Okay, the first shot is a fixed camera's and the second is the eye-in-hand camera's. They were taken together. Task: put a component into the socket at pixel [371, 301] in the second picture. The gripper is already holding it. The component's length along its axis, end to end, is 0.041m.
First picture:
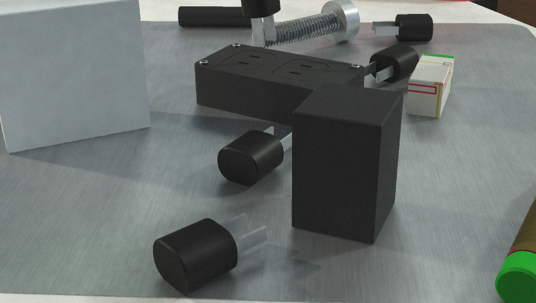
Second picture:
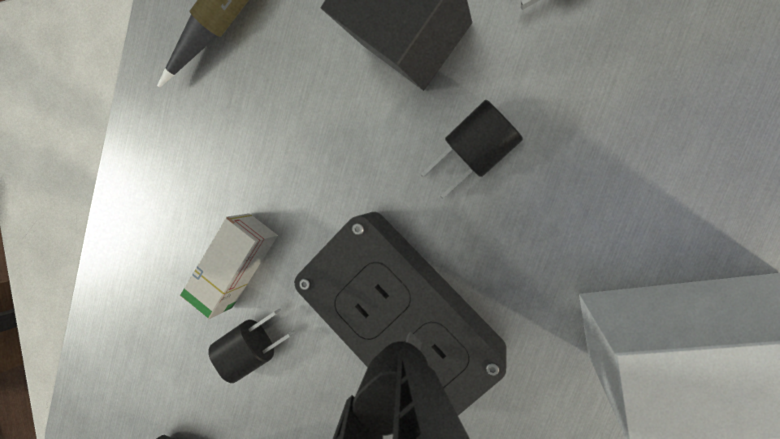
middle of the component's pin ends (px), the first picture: [265, 44]
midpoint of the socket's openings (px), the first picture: [300, 69]
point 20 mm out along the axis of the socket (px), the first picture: [300, 35]
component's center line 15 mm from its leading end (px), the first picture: [262, 18]
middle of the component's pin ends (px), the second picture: [404, 348]
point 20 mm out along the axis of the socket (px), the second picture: [357, 314]
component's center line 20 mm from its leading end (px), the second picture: [396, 372]
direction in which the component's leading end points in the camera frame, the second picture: [0.16, -0.17, 0.97]
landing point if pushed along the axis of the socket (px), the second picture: [409, 338]
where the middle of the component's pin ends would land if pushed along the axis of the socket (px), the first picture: [265, 63]
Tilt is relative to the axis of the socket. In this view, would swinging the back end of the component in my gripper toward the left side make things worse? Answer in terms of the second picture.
No
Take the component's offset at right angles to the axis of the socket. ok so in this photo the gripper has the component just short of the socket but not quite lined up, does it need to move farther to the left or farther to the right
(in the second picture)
farther to the left
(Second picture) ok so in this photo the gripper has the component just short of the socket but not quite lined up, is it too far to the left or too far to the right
too far to the right
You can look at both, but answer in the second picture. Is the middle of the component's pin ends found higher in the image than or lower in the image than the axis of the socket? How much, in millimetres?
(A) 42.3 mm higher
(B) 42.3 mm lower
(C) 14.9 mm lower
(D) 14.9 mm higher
C
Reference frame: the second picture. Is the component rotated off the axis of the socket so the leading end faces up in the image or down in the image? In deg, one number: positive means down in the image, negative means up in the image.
-4
